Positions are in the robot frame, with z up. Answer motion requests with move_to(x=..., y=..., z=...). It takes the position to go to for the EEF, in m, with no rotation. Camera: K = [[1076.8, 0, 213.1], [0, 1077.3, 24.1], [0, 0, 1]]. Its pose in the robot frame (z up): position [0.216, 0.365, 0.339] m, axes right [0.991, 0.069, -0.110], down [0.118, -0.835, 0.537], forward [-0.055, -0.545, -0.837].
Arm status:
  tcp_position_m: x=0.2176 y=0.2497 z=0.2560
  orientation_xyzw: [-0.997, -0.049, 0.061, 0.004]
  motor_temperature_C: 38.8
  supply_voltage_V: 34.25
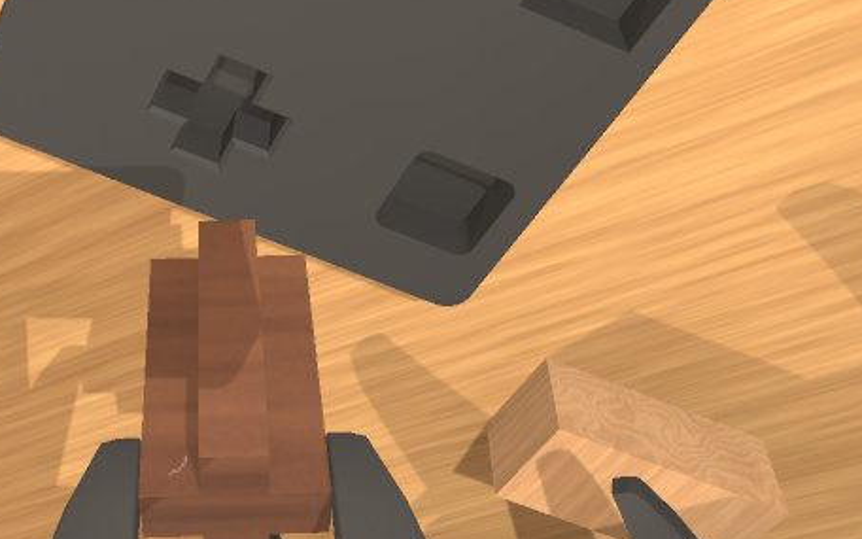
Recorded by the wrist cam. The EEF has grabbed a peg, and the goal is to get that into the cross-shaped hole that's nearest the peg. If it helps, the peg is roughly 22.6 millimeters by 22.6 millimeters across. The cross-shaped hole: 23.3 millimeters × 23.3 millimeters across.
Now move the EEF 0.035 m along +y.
move_to(x=0.2176, y=0.2847, z=0.2560)

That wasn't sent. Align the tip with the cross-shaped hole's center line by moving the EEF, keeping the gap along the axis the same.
move_to(x=0.2119, y=0.2459, z=0.2560)

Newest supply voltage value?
34.25 V
